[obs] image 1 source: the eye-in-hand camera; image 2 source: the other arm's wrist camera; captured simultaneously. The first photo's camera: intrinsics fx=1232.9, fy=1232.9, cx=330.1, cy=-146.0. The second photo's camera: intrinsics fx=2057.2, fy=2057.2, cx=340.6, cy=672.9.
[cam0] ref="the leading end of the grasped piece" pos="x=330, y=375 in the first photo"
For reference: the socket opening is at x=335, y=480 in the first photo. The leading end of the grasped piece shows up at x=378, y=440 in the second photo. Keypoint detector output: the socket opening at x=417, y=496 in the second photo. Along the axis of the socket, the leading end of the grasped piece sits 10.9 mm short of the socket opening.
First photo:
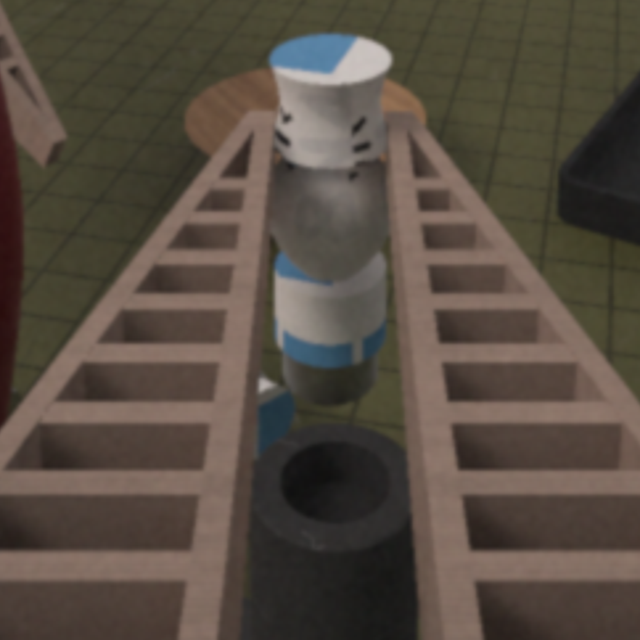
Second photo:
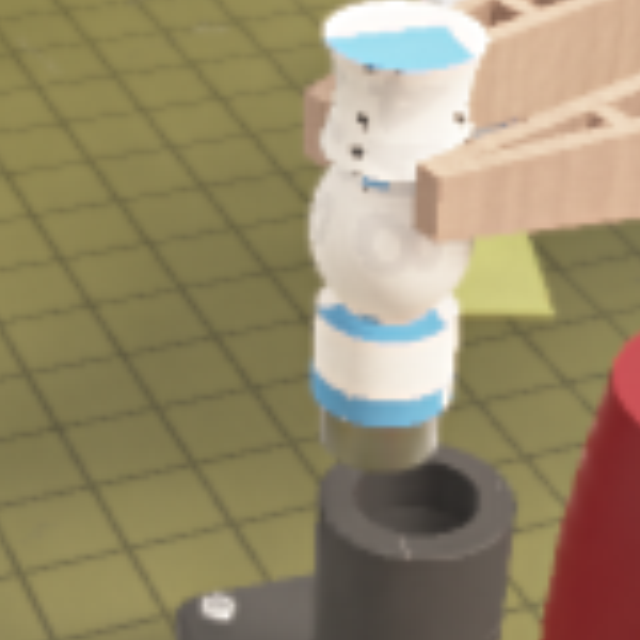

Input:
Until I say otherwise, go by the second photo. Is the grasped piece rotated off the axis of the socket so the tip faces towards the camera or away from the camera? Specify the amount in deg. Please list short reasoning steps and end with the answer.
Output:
If it were straight, the grasped piece would be seen about 55° from end-on
It's seen about 55° from end-on
Its top leans 55 - 55 = 0°
Answer: 0 degrees
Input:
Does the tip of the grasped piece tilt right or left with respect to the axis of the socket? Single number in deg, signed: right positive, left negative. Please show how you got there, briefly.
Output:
Tip at x=378, y=440
30 mm back along its center line: x=395, y=191
If it were straight, that would be at x=394, y=191
The difference has a component of 0.4 px right
At about 10.07 px/mm, that's 0.4 / 10.07 = 0.0 mm
Its top leans asin(0.0 / 30) = 0° that way
Answer: 0
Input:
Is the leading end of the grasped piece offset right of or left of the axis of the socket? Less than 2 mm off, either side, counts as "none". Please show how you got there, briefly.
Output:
Tip at x=378, y=440, socket at x=417, y=496
Gap along the axis ≈ 10.9 mm
Pushed straight in, it lands at x=372, y=519
Its miss has a component of 42.6 px left
Scale that way ≈ 8.83 px/mm
Offset = 42.6 / 8.83 = 4.8 mm
Answer: left
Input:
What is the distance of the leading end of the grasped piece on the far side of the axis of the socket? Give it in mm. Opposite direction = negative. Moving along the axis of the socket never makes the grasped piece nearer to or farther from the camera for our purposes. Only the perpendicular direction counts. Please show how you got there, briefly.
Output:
The second photo: tip at x=378, y=440, socket at x=417, y=496
The first photo: tip at x=330, y=375, socket at x=335, y=480
Let g be the gap along the axis, d the offset away from the second photo's camera, and s the offset to the right in the second photo
s ≈ -4.8 mm
In the second photo it looks 5.8 mm out along the axis: 0.81 g + 0.59 d + 0.01 s = 5.8
In the first photo it looks 12.7 mm out along the axis: 0.75 g - 0.43 d - 0.5 s = 12.7
Solving: g = 10.9 mm, d = -5.0 mm
Answer: -5.0
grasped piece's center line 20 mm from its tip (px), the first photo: x=330, y=243
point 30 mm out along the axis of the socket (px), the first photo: x=335, y=280
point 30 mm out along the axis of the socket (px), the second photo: x=436, y=265
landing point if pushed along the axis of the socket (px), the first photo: x=330, y=443
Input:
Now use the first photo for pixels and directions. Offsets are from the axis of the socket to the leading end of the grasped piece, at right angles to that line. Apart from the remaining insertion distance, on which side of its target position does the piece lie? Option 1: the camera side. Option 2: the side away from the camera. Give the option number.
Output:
2
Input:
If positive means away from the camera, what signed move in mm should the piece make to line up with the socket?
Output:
-6.9 mm
